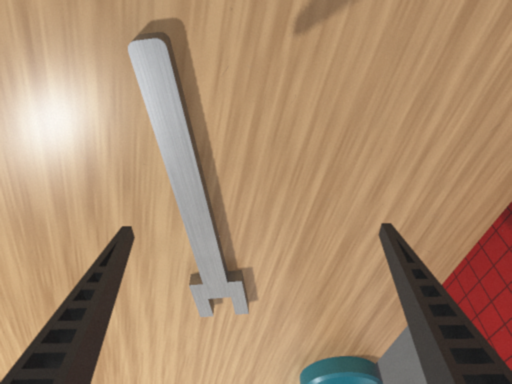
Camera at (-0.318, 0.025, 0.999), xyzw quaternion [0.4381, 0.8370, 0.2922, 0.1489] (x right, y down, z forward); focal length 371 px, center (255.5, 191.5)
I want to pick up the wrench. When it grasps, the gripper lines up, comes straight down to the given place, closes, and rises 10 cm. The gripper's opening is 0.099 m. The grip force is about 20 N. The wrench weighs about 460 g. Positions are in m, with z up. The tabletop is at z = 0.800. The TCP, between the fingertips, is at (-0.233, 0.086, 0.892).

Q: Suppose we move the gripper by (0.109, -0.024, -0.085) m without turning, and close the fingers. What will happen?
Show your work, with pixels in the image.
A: Open fingertips: (68, 224) and (208, 222)
Their height above the table: 0.006 m
Way in: a finger hits the wrench at (213, 230).
Answer: A finger hits the wrench on the way in.

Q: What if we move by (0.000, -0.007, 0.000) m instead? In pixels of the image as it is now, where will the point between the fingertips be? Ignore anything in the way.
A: (242, 223)

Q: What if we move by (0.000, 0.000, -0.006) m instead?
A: (256, 220)
